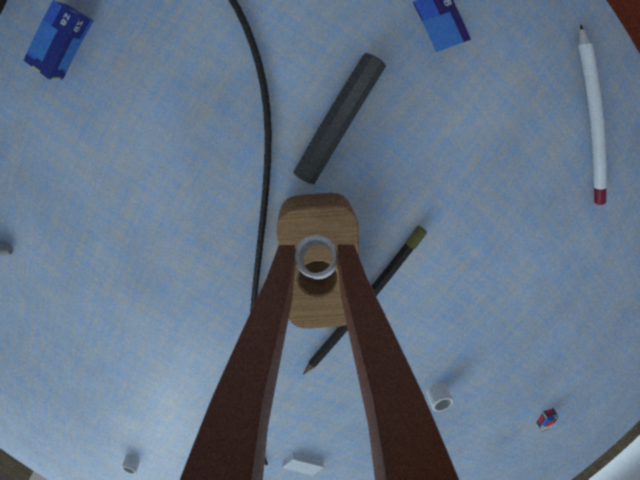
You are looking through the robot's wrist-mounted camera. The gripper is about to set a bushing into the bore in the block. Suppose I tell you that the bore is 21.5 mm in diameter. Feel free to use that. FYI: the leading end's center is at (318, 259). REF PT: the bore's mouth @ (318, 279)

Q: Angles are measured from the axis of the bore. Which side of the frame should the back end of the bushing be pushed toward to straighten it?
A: Right
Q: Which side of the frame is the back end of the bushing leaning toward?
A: Left
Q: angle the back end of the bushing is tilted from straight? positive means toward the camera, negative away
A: +31°
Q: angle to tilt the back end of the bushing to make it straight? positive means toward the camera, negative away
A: -31°
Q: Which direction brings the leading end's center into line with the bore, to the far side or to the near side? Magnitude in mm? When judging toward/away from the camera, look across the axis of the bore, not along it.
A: 18.1 mm to the far side
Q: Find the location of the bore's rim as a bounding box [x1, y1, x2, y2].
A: [298, 261, 337, 295]
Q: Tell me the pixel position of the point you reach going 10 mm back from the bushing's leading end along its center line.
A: (317, 257)
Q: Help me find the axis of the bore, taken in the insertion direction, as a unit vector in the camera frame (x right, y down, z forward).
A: [-0.05, -0.39, 0.92]
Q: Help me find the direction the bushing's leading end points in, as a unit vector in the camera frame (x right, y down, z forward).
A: [0.07, 0.14, 0.99]
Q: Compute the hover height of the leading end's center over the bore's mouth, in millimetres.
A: 12.6
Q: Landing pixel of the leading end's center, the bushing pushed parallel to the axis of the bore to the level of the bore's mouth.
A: (317, 248)
